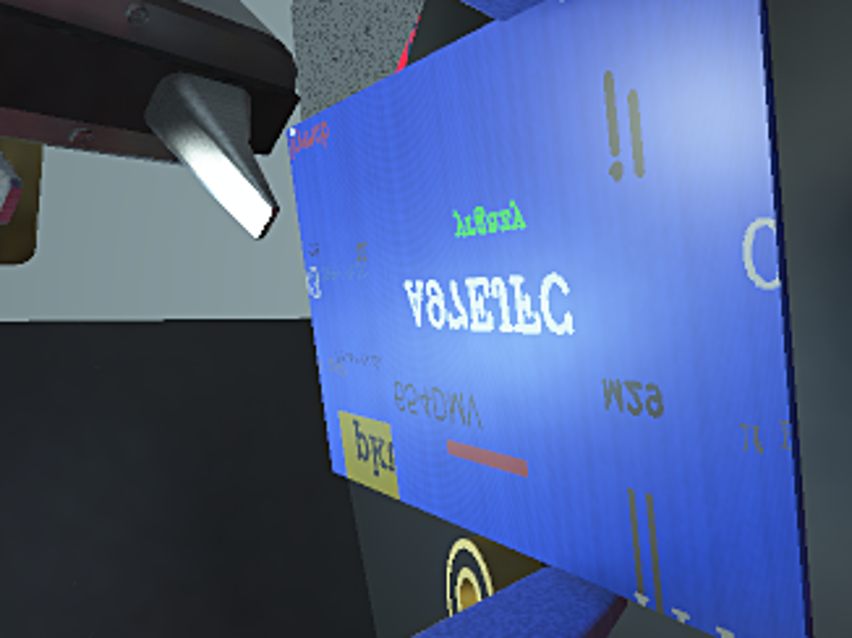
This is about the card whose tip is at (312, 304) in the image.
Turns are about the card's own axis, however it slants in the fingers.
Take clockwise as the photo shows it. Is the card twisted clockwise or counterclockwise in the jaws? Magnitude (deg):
Counterclockwise, 8 degrees
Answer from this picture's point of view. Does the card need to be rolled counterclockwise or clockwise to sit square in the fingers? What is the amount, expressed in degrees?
Clockwise, 8 degrees
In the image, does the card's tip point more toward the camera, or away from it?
Away
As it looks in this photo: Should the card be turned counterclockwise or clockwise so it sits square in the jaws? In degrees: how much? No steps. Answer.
Clockwise, 8 degrees
